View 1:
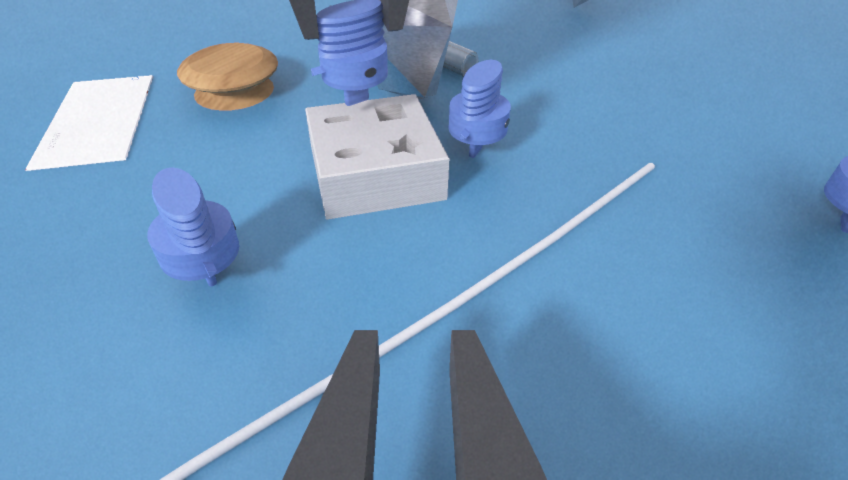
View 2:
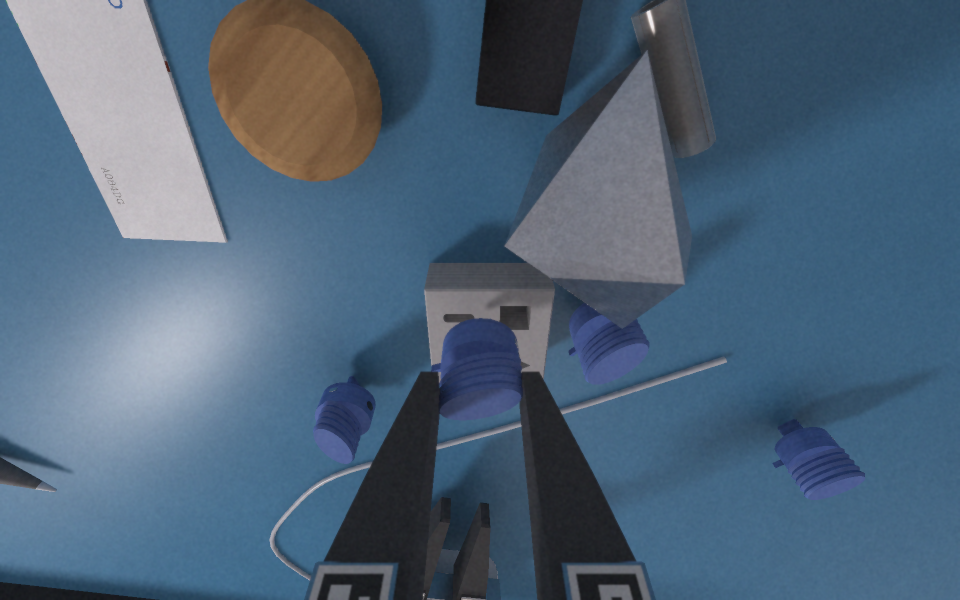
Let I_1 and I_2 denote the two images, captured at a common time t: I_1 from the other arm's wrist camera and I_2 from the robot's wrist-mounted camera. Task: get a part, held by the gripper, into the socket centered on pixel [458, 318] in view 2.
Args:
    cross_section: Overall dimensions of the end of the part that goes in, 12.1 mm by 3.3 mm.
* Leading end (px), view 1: [357, 101]
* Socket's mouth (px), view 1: [338, 119]
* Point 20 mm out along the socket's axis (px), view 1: [334, 79]
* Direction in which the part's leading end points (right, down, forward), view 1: [0.00, 0.71, 0.70]
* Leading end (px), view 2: [480, 324]
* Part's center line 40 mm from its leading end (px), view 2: [479, 398]
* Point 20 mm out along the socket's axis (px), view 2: [456, 348]
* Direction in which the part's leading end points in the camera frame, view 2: [0.01, -0.59, 0.81]
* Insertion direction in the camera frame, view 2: [0.00, -0.57, 0.82]
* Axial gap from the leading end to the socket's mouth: 6.8 mm
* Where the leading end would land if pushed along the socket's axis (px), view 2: [480, 314]
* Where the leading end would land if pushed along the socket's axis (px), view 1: [358, 114]
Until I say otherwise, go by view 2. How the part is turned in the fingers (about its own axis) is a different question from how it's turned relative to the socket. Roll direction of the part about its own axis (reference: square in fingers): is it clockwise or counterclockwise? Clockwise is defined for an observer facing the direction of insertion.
Counterclockwise
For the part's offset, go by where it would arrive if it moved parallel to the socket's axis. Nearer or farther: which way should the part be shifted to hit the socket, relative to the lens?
Farther
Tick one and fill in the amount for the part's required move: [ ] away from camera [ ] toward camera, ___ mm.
Away from camera, 2.4 mm
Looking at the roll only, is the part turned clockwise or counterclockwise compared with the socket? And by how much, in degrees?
Counterclockwise, 20.1°
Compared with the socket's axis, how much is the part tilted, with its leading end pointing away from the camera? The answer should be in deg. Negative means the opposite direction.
-1.5
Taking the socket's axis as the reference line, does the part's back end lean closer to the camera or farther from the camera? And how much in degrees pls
Farther, 1.5°
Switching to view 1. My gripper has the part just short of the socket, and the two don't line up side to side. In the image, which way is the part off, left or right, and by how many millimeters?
Right, 9.2 mm
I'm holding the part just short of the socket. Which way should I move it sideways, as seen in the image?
Left.
